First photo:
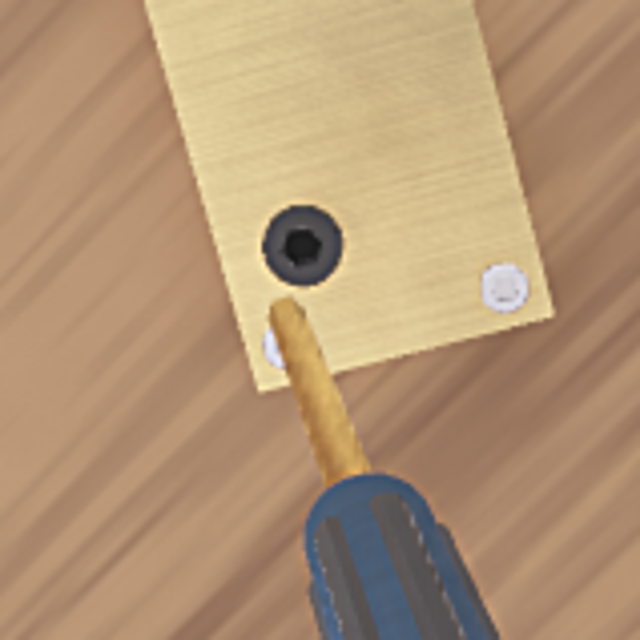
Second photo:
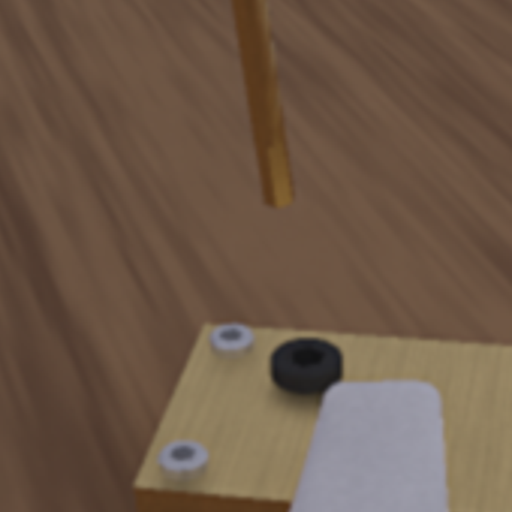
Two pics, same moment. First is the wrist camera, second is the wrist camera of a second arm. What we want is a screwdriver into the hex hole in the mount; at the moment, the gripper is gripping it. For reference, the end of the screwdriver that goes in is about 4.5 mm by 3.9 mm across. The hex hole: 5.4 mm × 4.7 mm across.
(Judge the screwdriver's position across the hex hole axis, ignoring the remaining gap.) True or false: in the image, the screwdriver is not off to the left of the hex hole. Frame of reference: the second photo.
False
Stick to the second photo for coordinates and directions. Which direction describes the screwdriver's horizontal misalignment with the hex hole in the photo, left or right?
Left
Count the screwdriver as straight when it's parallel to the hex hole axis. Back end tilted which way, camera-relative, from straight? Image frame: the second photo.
Toward the camera.
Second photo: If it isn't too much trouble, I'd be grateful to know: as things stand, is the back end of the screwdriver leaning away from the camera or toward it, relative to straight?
Toward
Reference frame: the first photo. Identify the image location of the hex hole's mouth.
(302, 248)
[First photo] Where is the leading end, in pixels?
(285, 312)
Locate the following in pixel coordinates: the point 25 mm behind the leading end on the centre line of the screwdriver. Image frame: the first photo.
(305, 366)
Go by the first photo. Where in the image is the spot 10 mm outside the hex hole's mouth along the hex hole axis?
(299, 261)
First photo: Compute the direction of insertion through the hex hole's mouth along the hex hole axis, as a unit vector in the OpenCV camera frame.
[0.05, -0.33, 0.94]
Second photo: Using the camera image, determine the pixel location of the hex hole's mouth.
(306, 355)
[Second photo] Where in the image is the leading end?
(279, 200)
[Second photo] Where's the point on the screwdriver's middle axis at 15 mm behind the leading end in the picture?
(265, 106)
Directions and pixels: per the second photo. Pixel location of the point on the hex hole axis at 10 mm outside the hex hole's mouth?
(304, 295)
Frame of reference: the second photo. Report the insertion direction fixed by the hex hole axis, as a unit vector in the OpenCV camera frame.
[0.01, 0.84, 0.54]
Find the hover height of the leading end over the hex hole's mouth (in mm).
23.5
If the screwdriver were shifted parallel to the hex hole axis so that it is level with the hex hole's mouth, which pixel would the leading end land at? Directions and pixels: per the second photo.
(286, 345)
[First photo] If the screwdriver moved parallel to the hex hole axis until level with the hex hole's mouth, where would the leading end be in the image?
(292, 277)
